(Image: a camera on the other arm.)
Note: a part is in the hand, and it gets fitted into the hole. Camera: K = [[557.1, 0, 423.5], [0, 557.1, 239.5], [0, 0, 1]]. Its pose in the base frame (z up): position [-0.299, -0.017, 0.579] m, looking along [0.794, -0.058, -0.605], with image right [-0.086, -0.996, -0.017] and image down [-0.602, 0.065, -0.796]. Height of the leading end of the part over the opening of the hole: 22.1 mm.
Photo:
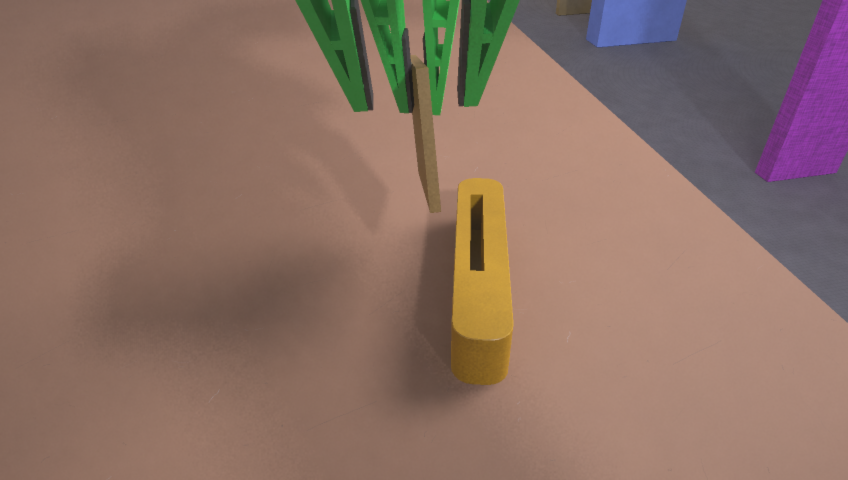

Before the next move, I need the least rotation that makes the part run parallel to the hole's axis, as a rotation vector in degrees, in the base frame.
[3, -14, 0]
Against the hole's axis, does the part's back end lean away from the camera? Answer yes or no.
yes
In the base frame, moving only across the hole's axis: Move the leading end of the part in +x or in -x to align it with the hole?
-x
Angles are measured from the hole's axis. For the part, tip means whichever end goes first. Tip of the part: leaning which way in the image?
Right
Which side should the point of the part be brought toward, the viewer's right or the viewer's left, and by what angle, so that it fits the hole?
The viewer's left, 5°
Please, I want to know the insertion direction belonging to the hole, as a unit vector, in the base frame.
[0.00, 0.00, -1.00]
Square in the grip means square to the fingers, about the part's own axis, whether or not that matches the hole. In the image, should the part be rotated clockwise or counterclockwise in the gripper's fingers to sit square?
clockwise
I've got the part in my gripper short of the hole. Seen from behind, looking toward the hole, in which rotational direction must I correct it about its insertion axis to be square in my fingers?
Clockwise
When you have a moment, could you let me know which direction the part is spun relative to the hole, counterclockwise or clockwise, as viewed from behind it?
Counterclockwise
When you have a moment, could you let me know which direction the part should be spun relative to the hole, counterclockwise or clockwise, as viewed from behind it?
Clockwise
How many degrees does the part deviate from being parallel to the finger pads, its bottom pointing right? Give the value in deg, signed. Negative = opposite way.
+8
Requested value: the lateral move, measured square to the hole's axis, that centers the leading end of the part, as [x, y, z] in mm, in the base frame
[-3.3, -23.4, 0.0]
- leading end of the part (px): (428, 190)
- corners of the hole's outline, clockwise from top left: (470, 194), (482, 194), (484, 271), (469, 270)
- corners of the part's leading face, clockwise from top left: (418, 173), (427, 172), (441, 212), (430, 213)
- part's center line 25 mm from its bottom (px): (423, 138)
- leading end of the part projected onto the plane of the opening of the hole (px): (429, 228)
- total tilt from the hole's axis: 15 deg
